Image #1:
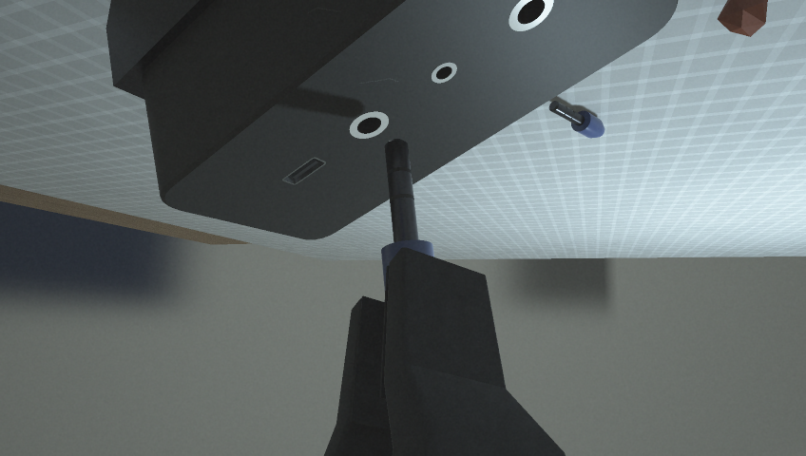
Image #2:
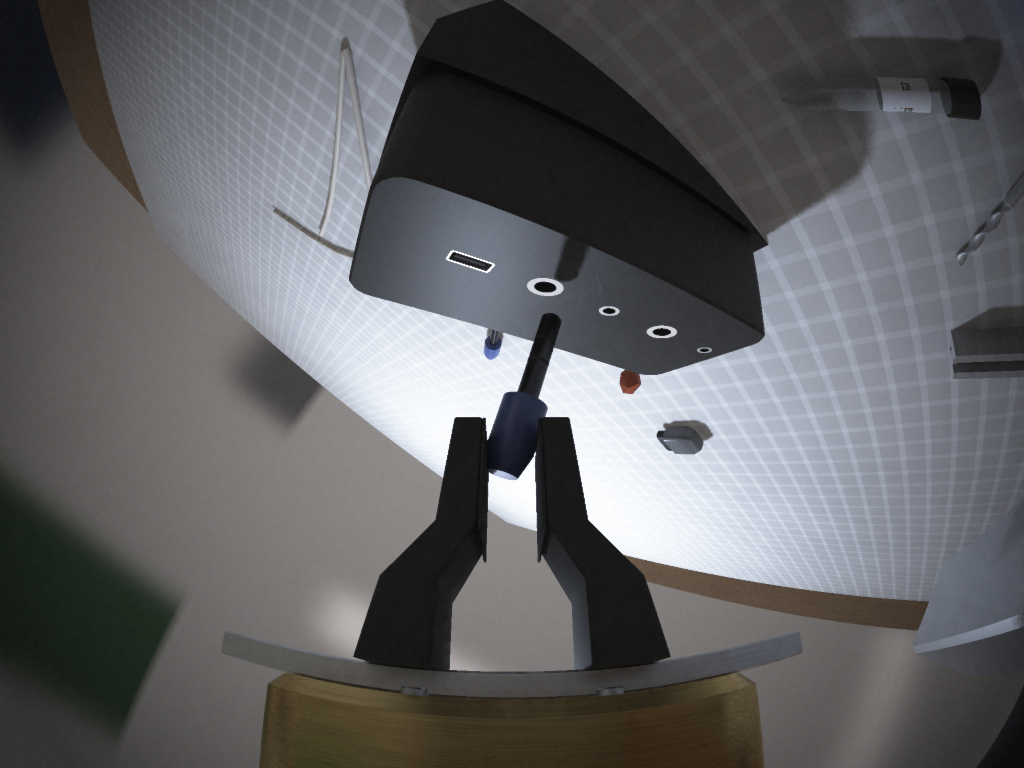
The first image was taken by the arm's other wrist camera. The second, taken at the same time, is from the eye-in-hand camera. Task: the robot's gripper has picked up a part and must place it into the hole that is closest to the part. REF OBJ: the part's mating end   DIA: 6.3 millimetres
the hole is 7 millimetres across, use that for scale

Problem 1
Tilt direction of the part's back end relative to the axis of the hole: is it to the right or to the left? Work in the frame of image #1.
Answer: left
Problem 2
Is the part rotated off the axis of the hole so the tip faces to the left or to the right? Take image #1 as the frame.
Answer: right
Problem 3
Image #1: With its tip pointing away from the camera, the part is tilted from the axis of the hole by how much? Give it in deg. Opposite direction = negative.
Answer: -2
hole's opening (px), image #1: (369, 125)
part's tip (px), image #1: (395, 142)
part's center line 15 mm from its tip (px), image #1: (401, 193)
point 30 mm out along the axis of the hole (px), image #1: (404, 218)
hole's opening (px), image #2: (545, 287)
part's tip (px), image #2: (552, 317)
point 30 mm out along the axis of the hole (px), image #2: (536, 379)
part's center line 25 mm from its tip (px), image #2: (530, 387)
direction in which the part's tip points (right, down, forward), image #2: [0.29, -0.86, 0.41]
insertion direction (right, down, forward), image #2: [0.11, -0.96, 0.27]
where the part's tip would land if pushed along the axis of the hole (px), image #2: (554, 294)
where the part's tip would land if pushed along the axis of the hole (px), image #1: (386, 119)
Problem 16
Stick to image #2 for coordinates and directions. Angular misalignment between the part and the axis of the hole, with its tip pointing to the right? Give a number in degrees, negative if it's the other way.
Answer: 10
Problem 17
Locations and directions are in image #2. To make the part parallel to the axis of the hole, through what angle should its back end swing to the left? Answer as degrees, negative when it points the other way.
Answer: -10
